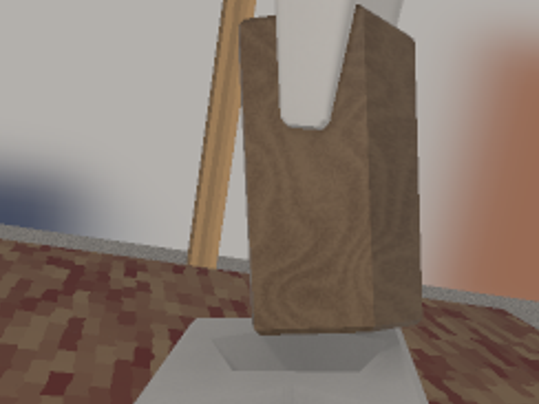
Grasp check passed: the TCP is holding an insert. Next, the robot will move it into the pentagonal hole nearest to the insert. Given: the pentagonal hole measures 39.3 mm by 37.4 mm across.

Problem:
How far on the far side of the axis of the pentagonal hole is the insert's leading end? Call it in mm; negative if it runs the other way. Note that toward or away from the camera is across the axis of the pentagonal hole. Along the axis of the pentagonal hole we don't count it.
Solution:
2.5
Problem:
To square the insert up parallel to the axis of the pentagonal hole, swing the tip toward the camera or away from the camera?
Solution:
away
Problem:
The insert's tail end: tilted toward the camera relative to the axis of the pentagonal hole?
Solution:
no
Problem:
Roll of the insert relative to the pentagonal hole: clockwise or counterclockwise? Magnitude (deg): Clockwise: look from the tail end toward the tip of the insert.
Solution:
11.3 degrees clockwise
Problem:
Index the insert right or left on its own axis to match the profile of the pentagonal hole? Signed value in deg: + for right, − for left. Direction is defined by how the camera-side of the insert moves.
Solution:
11.3
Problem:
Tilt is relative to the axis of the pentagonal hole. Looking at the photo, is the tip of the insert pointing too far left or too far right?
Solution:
It's pointing too far right.
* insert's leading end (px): (329, 329)
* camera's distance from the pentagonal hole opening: 16.4 cm
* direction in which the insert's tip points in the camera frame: [0.04, 0.99, 0.09]
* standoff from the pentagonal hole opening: 3.6 mm
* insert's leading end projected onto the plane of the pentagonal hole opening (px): (329, 345)
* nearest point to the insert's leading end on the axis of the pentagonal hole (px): (298, 331)
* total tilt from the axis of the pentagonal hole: 11.3 degrees
